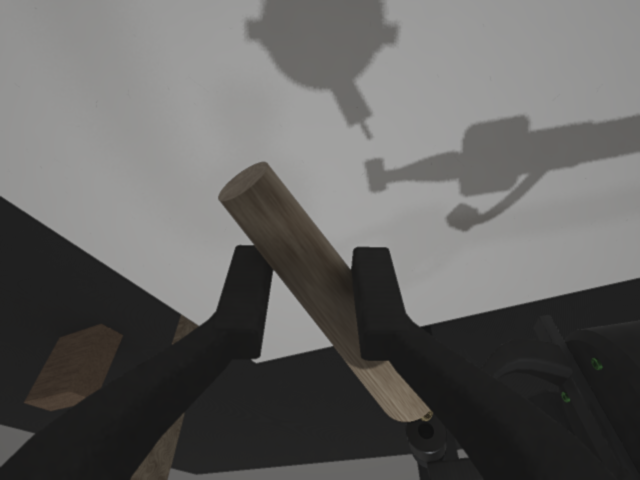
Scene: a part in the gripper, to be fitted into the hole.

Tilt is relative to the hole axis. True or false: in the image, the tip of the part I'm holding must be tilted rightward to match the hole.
False
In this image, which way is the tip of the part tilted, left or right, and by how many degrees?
Right, 16.0 degrees
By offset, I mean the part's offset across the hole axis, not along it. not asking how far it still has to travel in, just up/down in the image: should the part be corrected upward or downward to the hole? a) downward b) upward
a
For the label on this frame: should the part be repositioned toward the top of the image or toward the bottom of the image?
Bottom
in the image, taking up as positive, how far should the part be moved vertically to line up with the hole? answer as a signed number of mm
-1.1 mm
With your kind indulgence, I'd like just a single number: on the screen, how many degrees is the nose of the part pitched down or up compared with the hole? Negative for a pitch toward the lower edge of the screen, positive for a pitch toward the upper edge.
-10.3°
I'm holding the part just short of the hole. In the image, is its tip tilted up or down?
Down
